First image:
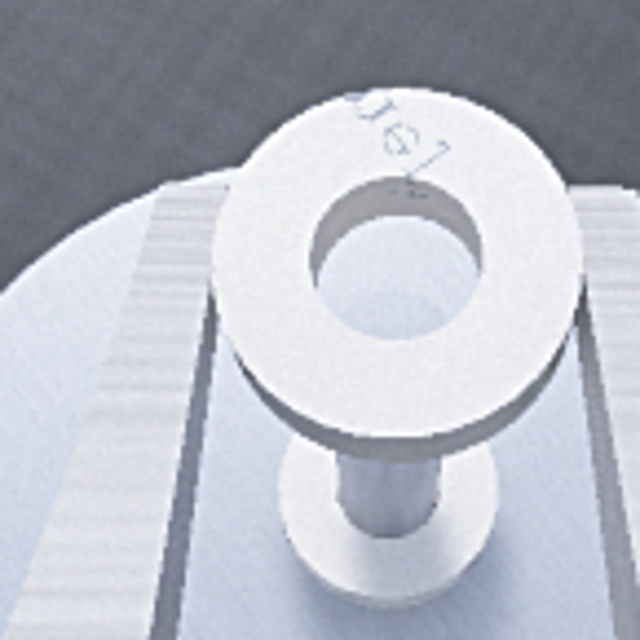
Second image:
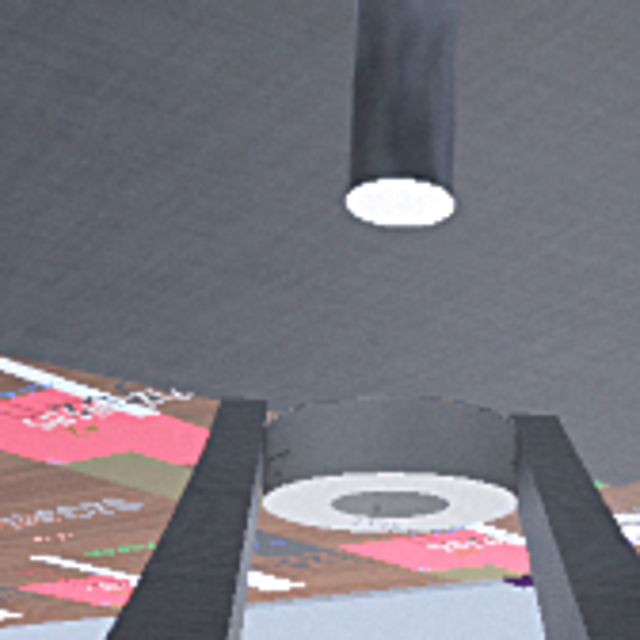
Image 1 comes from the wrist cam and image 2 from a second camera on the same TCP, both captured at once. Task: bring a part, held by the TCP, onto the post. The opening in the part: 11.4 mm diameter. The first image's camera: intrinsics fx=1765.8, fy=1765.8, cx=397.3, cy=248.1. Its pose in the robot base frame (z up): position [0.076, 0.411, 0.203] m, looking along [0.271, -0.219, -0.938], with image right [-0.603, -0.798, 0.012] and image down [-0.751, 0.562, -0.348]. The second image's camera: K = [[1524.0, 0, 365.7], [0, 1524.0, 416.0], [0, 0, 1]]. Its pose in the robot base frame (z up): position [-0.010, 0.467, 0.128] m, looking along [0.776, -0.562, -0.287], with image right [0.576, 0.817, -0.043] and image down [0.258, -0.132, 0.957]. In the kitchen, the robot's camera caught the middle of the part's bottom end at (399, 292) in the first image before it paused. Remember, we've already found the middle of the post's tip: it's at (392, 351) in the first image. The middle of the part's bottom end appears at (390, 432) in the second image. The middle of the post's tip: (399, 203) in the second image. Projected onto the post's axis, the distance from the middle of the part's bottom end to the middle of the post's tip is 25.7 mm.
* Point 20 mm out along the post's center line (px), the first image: (395, 271)
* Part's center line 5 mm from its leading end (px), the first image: (397, 268)
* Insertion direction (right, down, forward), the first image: [-0.01, 0.35, 0.94]
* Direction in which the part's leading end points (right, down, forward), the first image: [0.03, 0.35, 0.94]
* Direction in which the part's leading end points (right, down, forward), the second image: [0.00, -0.96, 0.29]
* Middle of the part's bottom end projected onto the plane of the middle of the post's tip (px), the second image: (399, 188)
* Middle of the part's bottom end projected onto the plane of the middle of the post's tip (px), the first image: (395, 393)
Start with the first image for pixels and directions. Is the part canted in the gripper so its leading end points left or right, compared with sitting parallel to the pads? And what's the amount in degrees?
2 degrees right
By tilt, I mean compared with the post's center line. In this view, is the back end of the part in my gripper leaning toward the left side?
Yes
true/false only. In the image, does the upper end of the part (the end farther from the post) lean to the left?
true
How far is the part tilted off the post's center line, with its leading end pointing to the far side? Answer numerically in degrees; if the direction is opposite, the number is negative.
0
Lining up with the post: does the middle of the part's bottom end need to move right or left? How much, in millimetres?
0 mm
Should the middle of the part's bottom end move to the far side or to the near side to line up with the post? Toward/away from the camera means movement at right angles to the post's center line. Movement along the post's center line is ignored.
Far side
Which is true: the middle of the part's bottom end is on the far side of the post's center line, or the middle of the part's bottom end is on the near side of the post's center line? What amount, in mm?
4 mm to the near side
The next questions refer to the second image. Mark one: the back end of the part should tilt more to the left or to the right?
left
